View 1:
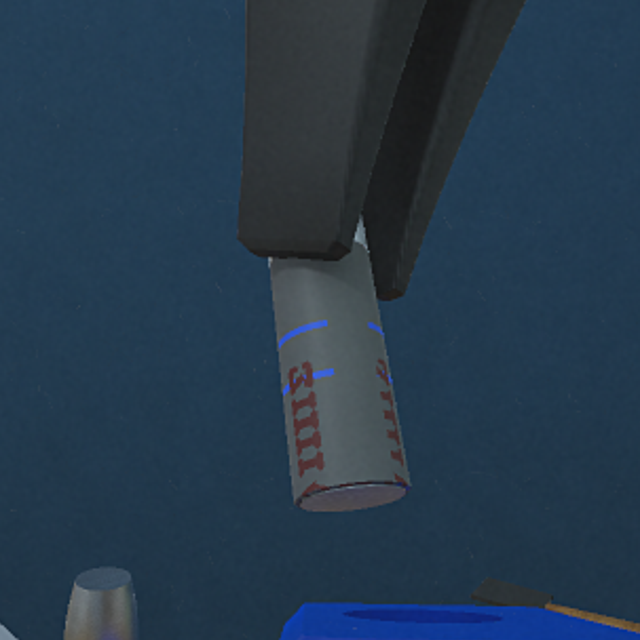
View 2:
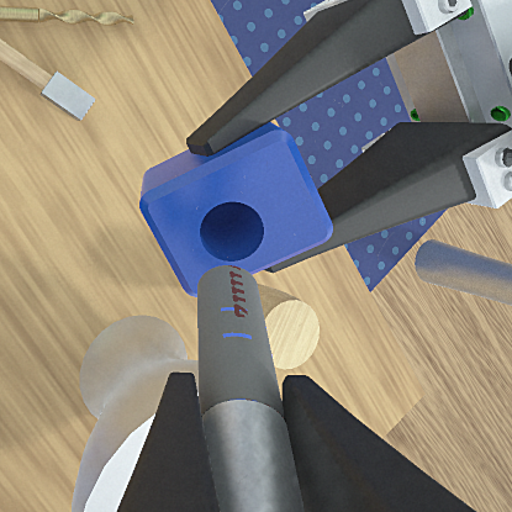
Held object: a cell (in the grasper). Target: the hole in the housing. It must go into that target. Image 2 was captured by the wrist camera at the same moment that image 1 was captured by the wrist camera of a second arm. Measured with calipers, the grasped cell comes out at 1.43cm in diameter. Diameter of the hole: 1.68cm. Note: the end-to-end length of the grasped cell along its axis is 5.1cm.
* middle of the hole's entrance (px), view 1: (421, 615)
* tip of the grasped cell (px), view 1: (352, 499)
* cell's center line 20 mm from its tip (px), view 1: (331, 348)
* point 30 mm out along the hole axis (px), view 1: (409, 343)
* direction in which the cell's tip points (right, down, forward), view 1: [0.10, 0.87, -0.48]
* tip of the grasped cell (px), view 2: (227, 288)
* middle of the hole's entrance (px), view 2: (231, 232)
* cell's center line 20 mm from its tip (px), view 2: (235, 360)
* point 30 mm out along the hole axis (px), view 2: (258, 297)
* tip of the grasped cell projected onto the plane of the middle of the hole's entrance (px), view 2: (220, 263)
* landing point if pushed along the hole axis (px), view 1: (354, 609)
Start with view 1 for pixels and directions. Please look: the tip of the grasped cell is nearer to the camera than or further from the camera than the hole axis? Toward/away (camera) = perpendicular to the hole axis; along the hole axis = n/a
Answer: further
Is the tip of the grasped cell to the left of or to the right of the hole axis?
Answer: left
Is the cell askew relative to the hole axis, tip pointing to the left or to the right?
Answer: right
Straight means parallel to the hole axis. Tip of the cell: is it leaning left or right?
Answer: Right.
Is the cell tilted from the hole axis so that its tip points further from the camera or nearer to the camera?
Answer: nearer
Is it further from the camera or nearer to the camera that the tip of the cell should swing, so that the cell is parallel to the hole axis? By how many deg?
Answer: 8 degrees further
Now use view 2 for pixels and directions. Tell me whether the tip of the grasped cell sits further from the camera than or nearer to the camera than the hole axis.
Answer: further
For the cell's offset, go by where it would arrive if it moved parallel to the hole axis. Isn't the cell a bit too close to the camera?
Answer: No
